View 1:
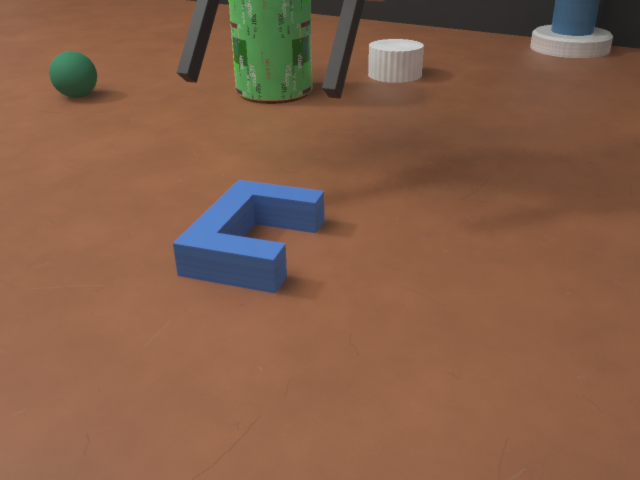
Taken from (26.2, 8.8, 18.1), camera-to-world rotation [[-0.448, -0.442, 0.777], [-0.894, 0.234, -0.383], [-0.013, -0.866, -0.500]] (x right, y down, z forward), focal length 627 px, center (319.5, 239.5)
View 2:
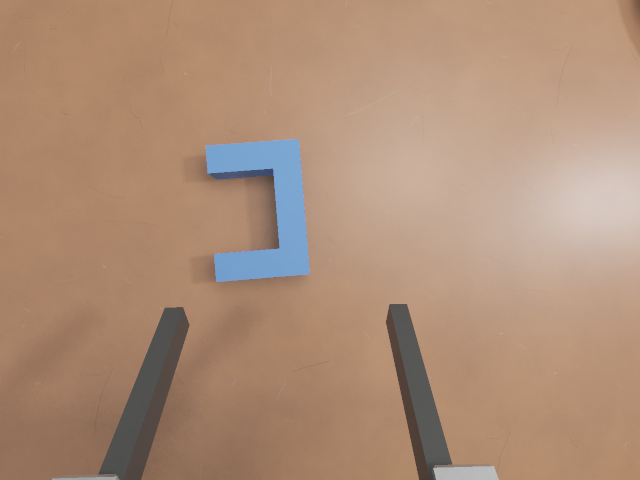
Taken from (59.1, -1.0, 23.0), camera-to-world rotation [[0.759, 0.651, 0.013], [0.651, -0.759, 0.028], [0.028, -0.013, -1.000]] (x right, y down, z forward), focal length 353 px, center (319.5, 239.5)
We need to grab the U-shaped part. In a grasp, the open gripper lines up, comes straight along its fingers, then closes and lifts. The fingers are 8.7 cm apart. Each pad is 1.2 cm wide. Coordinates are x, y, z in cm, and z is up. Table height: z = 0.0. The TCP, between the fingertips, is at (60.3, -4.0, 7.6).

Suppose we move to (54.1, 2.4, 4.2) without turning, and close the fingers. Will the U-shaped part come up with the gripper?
No.

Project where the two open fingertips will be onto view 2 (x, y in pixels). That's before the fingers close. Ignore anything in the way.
(198, 134) and (362, 134)

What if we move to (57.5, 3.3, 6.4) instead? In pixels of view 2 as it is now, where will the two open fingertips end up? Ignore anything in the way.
(252, 153) and (435, 153)

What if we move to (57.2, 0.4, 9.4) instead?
(183, 184) and (409, 183)

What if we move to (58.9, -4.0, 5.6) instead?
(179, 288) and (357, 286)

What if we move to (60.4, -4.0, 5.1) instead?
(204, 305) and (376, 303)

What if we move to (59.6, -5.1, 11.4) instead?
(105, 350) and (372, 345)

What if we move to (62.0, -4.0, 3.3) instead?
(237, 319) and (393, 316)

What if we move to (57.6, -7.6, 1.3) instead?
(148, 311) and (292, 309)

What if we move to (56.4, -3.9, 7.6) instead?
(118, 255) and (321, 253)
